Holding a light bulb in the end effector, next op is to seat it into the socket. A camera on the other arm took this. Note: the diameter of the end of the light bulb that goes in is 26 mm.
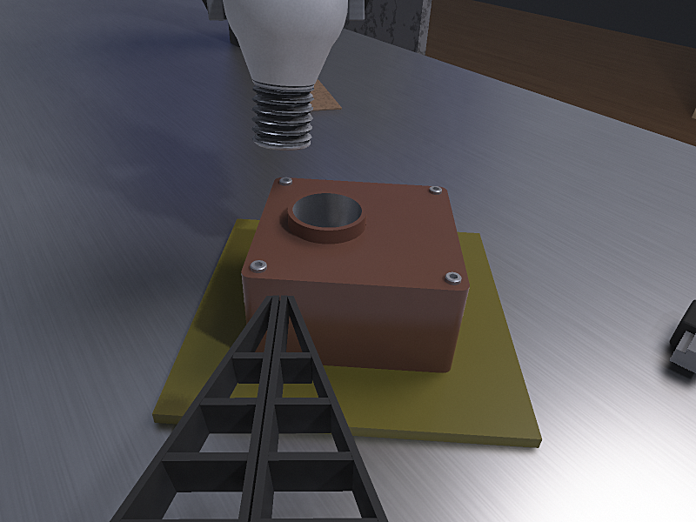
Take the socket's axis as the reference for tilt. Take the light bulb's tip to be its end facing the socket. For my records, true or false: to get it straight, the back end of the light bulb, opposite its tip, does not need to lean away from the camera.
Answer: True
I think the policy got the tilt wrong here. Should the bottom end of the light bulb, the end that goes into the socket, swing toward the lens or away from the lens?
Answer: away
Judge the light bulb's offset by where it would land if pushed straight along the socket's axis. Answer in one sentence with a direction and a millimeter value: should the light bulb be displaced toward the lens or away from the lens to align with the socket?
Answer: It should be displaced 39.4 mm toward the lens.
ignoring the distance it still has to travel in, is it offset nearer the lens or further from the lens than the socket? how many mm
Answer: further from the lens, 39.4 mm
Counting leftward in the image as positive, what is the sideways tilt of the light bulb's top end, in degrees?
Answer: -3°
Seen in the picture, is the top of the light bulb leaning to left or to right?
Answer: right
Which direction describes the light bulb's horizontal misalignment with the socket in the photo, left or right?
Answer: Left
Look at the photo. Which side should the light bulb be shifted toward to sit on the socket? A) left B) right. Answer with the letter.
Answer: B
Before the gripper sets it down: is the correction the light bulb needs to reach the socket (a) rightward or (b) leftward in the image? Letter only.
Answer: a
